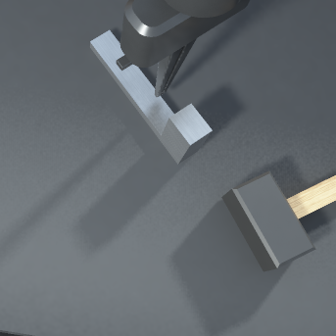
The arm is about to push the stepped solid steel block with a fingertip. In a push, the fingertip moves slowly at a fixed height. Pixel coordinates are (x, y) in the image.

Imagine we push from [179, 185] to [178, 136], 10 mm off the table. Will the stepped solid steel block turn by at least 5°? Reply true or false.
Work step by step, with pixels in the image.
In the image, it goes mostly up.
The center of mass is at [161, 112].
The push's line passes right of the center of mass.
Pushing up, right of the center of mass, turns it counterclockwise.
Answer: true
